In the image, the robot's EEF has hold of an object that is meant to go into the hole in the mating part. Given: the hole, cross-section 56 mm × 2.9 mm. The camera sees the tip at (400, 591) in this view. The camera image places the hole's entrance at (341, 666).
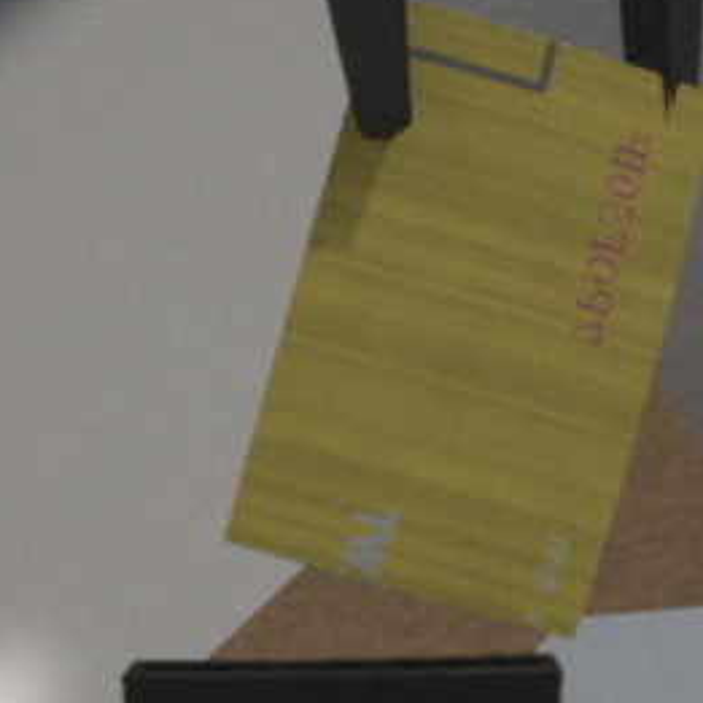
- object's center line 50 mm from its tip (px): (495, 261)
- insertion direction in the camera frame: [0.03, 0.99, 0.11]
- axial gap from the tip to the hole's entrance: 8.3 mm
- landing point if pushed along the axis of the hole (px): (401, 646)
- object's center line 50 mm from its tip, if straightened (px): (391, 245)
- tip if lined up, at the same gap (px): (339, 608)
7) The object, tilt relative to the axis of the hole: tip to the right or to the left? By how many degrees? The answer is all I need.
left, 17.6°
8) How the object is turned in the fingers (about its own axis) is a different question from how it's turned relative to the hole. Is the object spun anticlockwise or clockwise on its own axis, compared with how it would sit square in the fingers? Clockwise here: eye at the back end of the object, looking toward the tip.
clockwise
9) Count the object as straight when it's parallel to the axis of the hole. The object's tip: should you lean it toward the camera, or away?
away
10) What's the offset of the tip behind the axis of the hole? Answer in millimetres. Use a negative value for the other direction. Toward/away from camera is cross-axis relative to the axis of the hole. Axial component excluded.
9.5
